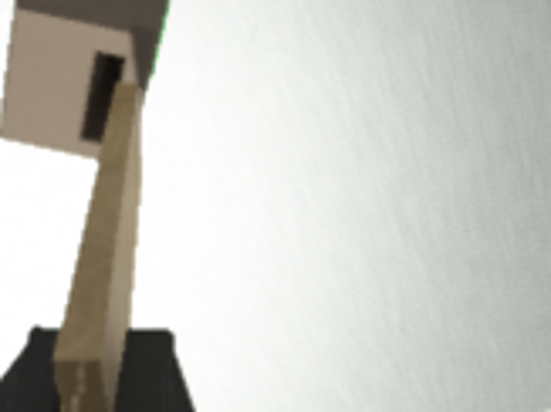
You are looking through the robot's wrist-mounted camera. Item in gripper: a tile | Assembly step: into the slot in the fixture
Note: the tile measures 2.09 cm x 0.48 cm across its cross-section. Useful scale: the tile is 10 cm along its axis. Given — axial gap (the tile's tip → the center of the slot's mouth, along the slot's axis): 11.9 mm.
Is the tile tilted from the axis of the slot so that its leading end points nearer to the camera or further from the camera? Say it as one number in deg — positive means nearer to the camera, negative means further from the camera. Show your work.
Leading end at [130, 129]
50 mm back along its center line: [115, 232]
If it were straight, that would be at [95, 277]
The difference has a component of 45.3 px nearer to the camera
At about 4.83 px/mm, that's 45.3 / 4.83 = 9.4 mm
Its back end leans asin(9.4 / 50) = 11° that way, so its leading end points further from the camera
So: -11
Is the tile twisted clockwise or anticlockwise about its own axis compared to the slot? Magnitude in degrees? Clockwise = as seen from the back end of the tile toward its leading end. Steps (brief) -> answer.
Across its leading end, its midline runs from [119, 129] to [141, 129]
Matched to the slot, that would run from [119, 127] to [141, 131]
So it's rolled about 14° anticlockwise
So: 14° anticlockwise
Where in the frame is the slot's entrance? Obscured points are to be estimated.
[102, 99]
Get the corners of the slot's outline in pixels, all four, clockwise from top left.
[96, 51], [125, 57], [108, 144], [80, 138]
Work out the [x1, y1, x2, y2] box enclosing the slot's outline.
[80, 51, 125, 144]
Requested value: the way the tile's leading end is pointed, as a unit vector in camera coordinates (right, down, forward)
[-0.08, -0.34, 0.94]
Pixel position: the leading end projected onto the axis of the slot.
[93, 124]
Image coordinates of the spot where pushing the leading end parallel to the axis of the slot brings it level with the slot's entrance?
[136, 104]
